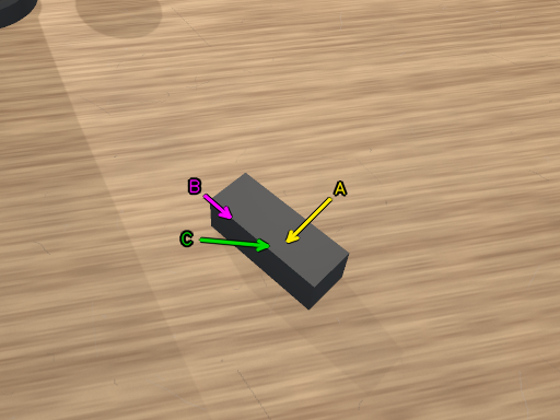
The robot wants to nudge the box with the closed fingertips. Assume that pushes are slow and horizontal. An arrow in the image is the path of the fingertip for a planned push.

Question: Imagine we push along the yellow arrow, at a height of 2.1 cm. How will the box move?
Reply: It slides, and turns clockwise by about 20° (seen from above).
